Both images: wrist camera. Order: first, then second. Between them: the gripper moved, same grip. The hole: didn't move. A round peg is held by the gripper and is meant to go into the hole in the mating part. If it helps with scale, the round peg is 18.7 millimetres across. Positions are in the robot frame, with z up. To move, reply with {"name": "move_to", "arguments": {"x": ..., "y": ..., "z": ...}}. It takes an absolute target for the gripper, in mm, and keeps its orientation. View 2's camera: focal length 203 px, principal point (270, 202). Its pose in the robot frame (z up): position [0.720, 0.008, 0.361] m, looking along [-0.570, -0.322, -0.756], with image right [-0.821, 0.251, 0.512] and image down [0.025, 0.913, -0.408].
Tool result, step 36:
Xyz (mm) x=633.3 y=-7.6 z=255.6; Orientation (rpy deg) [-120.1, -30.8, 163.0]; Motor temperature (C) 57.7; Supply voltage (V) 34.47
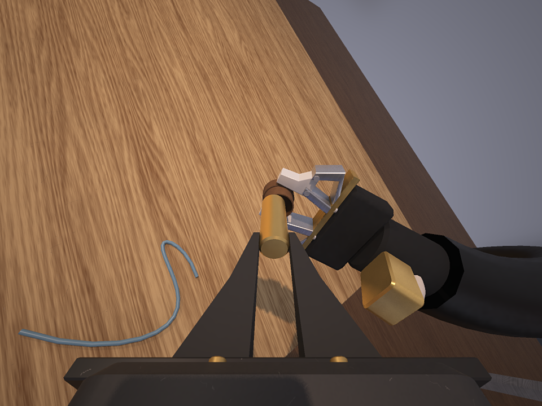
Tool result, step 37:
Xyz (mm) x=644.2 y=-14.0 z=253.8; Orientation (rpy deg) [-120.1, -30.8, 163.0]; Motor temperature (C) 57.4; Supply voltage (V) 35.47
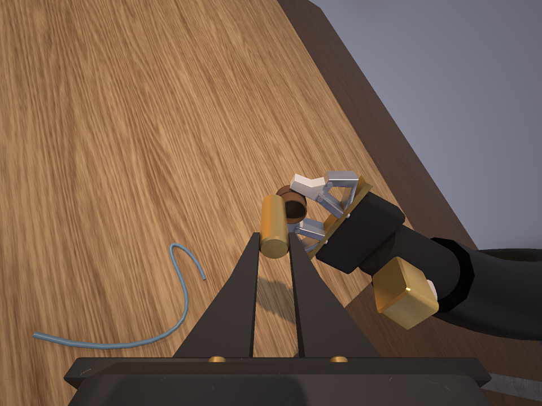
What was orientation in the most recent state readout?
[-120.1, -30.8, 163.0]
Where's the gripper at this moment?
x=644.2 y=-14.0 z=253.8
